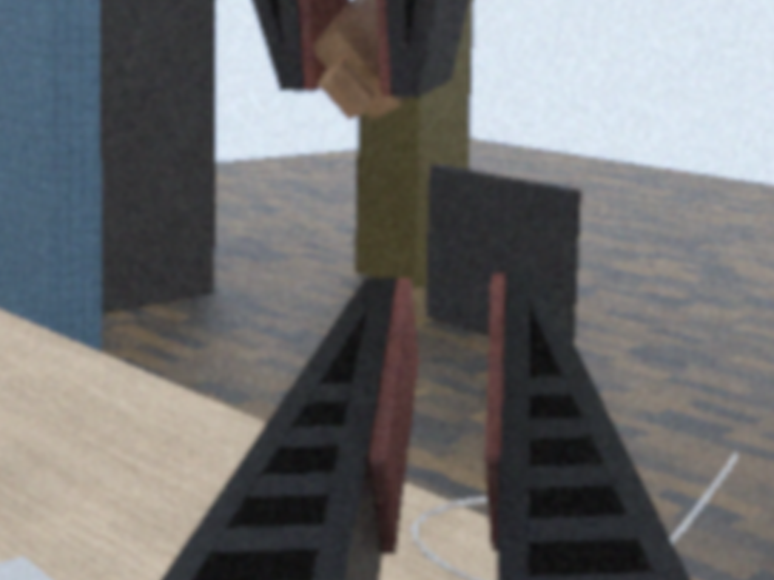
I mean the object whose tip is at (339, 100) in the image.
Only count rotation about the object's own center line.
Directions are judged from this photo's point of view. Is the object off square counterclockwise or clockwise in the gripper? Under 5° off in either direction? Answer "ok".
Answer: Counterclockwise
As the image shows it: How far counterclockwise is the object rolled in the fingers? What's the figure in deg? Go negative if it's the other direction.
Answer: 29
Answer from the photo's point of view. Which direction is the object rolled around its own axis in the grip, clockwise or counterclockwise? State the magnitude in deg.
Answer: Counterclockwise, 29°
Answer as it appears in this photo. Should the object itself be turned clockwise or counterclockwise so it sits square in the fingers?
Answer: Clockwise
